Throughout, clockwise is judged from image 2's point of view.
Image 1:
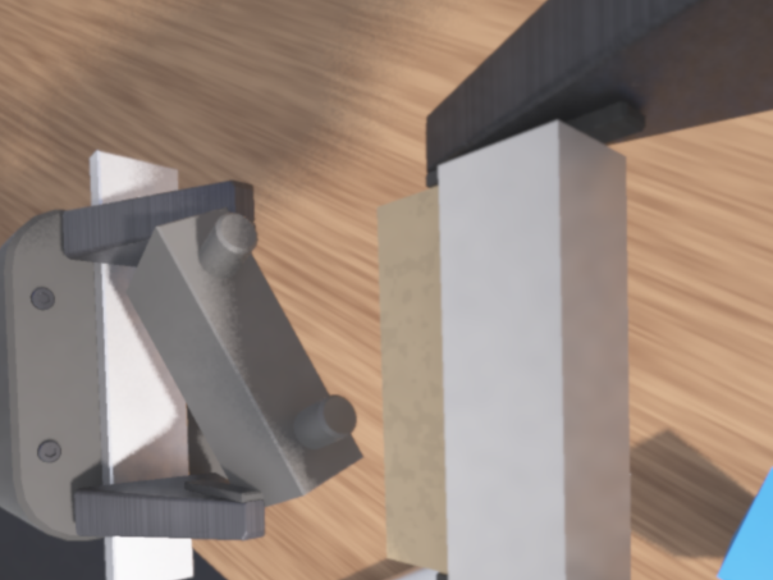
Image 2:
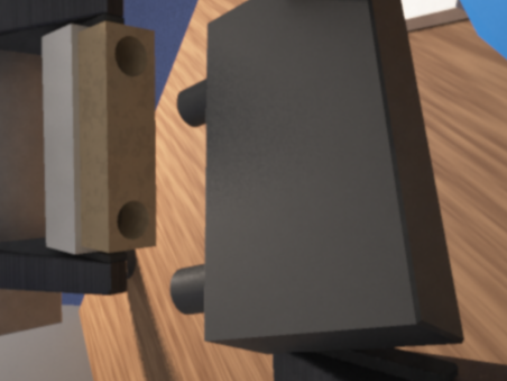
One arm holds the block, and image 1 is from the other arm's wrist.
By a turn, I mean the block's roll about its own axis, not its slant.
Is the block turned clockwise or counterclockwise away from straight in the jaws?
clockwise
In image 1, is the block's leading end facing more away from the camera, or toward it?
toward
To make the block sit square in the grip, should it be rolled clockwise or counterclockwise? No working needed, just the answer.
counterclockwise
